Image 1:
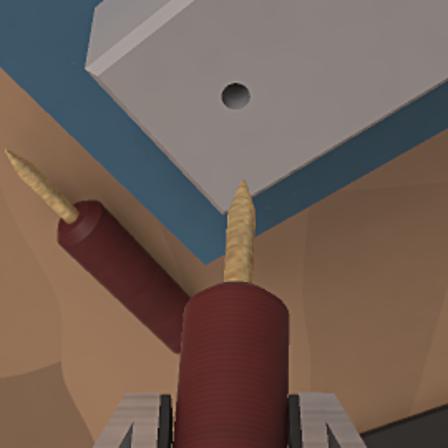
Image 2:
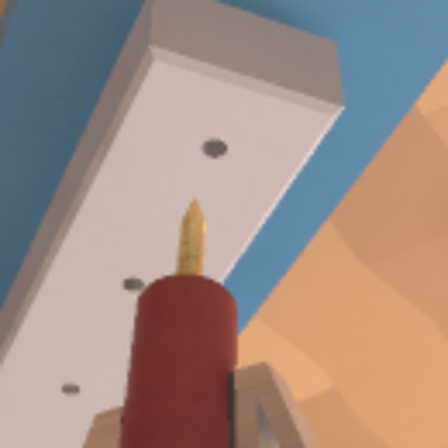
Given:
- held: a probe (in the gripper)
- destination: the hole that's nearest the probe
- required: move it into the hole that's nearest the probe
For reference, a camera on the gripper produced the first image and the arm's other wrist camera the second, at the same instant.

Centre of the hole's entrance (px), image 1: [235, 96]
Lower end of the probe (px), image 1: [243, 180]
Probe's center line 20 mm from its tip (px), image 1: [236, 310]
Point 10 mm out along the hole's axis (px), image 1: [236, 144]
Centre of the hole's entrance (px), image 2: [214, 148]
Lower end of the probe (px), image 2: [195, 199]
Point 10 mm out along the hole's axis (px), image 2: [214, 199]
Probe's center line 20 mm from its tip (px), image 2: [187, 305]
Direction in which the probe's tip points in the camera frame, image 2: [0.06, -0.59, 0.80]
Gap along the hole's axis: 12.3 mm
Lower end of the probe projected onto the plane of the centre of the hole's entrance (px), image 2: [196, 136]
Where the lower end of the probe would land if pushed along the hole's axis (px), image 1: [242, 120]

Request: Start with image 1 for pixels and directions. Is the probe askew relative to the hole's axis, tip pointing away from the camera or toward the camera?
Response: Toward

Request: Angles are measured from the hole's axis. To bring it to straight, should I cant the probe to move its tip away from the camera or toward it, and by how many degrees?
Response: Tip away from the camera, 8°

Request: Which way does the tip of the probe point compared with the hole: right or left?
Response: Right

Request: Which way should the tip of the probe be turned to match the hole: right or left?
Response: Left

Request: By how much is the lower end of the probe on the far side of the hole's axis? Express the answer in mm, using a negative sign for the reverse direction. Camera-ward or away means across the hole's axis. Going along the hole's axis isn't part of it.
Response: 3.5

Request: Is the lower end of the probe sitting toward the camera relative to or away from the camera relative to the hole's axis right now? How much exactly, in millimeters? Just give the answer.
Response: 3.5 mm away

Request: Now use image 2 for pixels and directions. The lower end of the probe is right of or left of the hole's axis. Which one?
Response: Left

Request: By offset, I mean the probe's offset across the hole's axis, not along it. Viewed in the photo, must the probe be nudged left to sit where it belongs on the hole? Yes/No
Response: No
